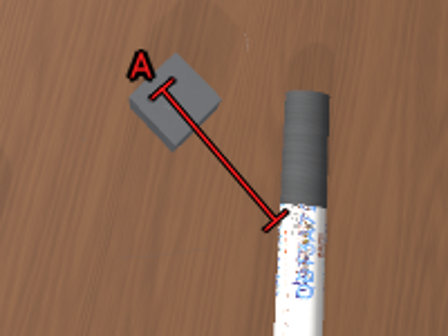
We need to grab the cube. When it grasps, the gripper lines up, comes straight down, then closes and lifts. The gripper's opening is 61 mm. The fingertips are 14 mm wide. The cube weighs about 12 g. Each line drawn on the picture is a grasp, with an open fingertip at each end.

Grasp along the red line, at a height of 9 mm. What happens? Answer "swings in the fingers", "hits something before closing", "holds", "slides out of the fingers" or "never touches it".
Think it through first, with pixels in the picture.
Open fingertips: [162, 89] and [275, 220]
Way in: a finger hits the cube at [170, 57].
Answer: hits something before closing
